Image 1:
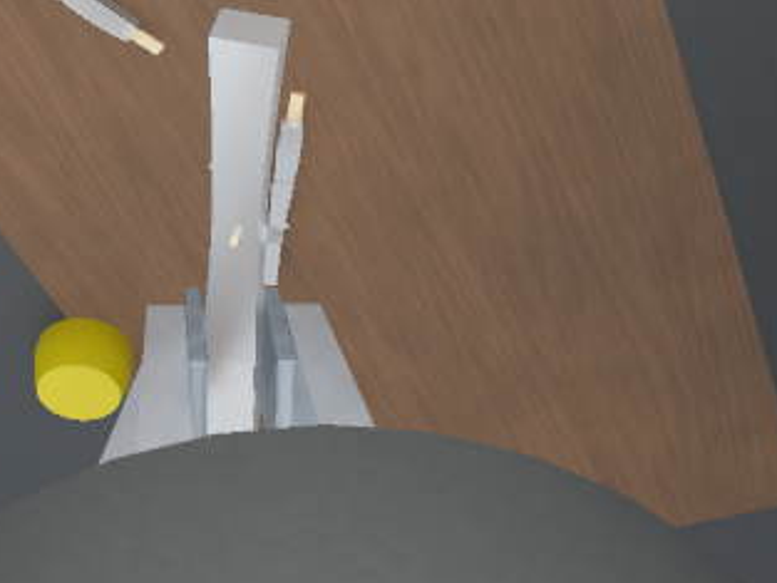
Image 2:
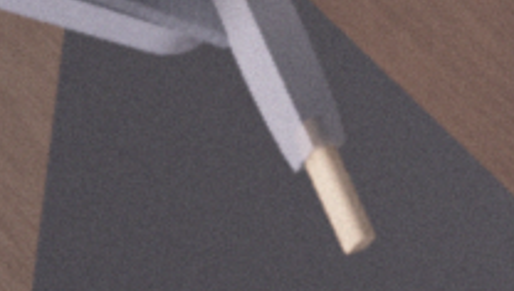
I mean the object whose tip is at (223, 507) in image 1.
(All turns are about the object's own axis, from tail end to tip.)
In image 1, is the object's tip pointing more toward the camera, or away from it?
away

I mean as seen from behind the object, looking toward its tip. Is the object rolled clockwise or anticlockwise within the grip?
clockwise

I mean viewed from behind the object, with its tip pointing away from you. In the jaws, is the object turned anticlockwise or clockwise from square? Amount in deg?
17° clockwise

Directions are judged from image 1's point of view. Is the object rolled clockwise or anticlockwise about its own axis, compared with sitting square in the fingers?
clockwise
